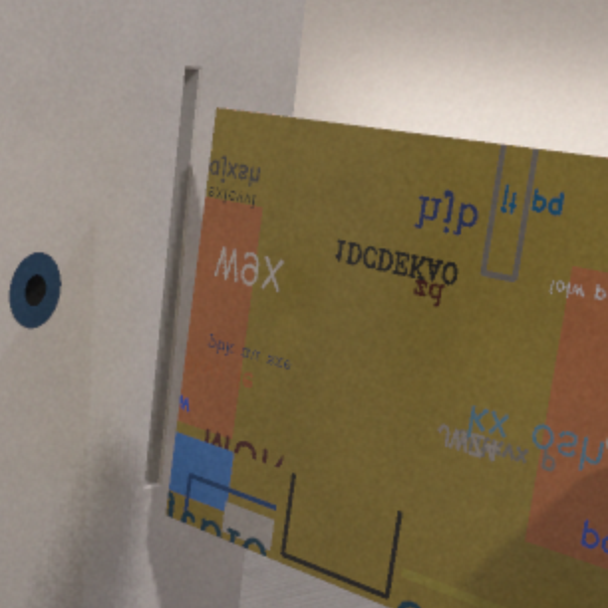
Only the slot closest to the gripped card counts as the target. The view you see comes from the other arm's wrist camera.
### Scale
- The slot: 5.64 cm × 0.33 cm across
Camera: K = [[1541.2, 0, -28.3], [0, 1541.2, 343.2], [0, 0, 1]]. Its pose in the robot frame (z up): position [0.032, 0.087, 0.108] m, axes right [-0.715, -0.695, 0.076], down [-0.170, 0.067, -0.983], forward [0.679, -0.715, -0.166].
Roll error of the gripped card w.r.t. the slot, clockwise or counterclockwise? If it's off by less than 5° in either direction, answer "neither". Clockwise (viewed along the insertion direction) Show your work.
Across its tip, its midline runs from [168, 504] to [216, 118]
Matched to the slot, that would run from [167, 504] to [217, 118]
So it's rolled about 0°
=> neither
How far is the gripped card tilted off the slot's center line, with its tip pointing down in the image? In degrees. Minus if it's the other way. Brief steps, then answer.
Tip at [191, 316]
50 mm back along its center line: [535, 409]
If it were straight, that would be at [566, 389]
The difference has a component of 25.0 px down in the image
At about 9.37 px/mm, that's 25.0 / 9.37 = 2.7 mm
Its tail end leans asin(2.7 / 50) = 3° that way, so its tip points up in the image
=> -3
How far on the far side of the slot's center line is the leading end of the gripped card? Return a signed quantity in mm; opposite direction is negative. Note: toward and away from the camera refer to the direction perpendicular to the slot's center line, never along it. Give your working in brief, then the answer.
Tip at [191, 316], slot at [172, 281]
Gap along the axis ≈ 6.1 mm
Pushed straight in, it lands at [154, 309]
Its miss has a component of 13.3 px closer to the camera
Scale that way ≈ 4.45 px/mm
Offset = 13.3 / 4.45 = 3.0 mm
=> -3.0
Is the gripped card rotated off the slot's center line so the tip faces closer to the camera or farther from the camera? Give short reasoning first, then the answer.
If it were straight, the gripped card would be seen about 55° from end-on
It's seen about 48° from end-on
Its tail end leans 55 - 48 = 7° closer to the camera, so its tip points farther from the camera
=> Farther
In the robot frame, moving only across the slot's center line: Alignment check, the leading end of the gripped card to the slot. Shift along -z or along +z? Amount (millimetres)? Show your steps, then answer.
Move down in the image ≈ -4.0 mm, along [0.00, 0.15, -0.99]
Move farther from the camera ≈ 3.0 mm, along [0.00, -0.99, -0.15]
z: -4.0 × -0.99 + 3.0 × -0.15 = 3.5 mm
=> 3.5 mm +z
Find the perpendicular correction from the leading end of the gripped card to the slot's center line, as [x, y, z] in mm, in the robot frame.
[0.0, -3.6, 3.5]
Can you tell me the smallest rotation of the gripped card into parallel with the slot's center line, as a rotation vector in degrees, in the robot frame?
[0, 2, 7]
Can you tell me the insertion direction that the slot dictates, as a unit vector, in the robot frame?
[1.00, 0.00, 0.00]
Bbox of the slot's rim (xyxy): [145, 68, 201, 486]
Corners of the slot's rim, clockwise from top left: [186, 68], [201, 69], [160, 483], [145, 486]
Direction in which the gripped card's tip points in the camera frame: [-0.62, -0.21, 0.76]
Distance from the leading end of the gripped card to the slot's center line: 5.0 mm
